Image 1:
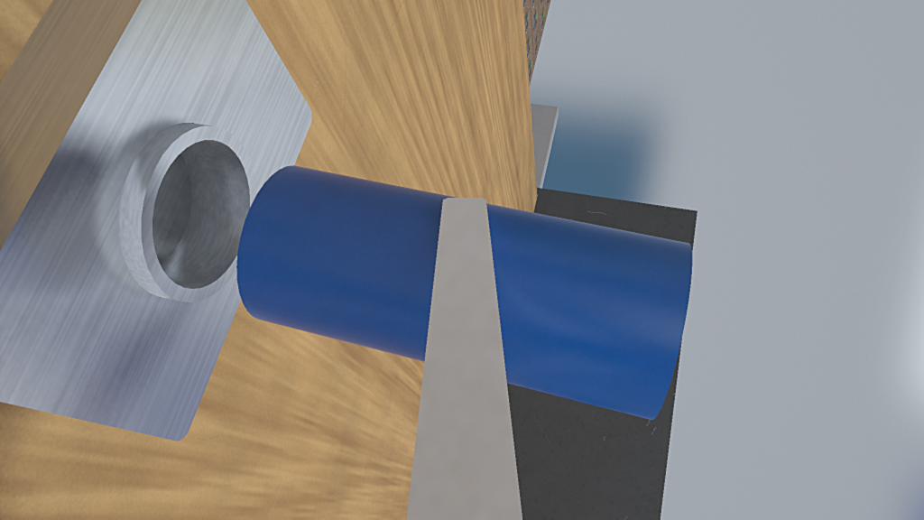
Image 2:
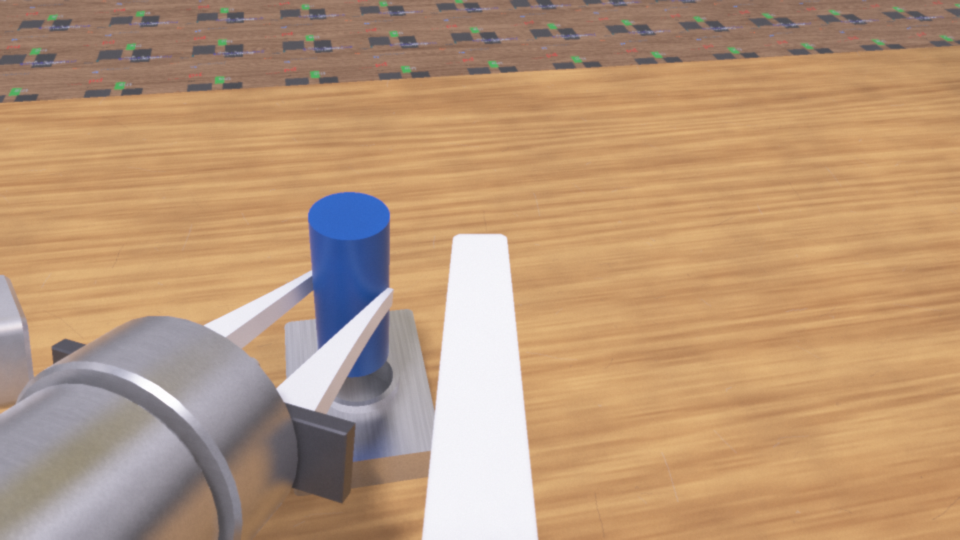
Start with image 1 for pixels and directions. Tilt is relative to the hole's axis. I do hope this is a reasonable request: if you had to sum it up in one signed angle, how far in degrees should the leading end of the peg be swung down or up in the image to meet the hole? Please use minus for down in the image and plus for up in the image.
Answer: -2°
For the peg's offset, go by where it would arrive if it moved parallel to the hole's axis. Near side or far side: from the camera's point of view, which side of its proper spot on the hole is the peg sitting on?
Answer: Near side
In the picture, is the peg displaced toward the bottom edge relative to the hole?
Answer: Yes
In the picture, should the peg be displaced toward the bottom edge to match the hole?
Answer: No
